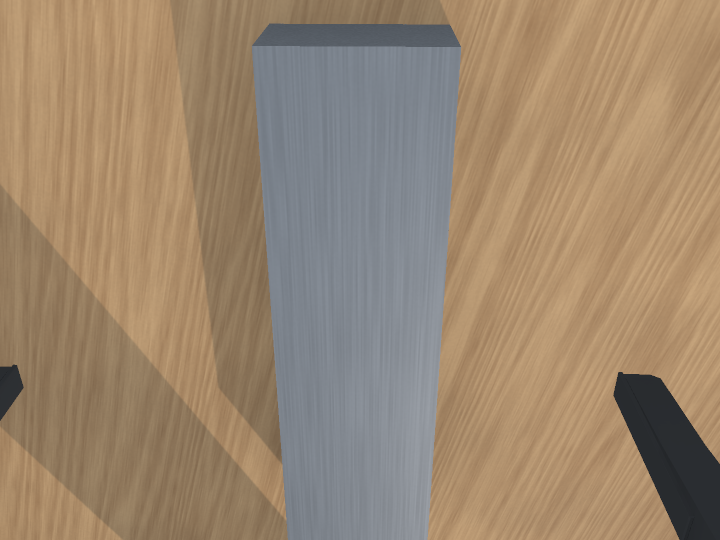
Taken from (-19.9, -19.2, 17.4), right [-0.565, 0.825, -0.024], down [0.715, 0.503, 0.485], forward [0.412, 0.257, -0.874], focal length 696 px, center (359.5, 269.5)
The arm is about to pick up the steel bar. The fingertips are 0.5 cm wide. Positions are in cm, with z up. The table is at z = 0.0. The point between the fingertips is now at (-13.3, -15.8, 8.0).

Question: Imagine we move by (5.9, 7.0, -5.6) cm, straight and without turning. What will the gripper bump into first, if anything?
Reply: Nothing

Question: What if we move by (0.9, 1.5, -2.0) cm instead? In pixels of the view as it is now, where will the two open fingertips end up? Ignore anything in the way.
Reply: (114, 378) and (605, 384)

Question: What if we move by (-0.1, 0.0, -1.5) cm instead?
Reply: (57, 324) and (594, 330)

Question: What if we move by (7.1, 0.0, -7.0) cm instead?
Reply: (38, 388) and (374, 392)
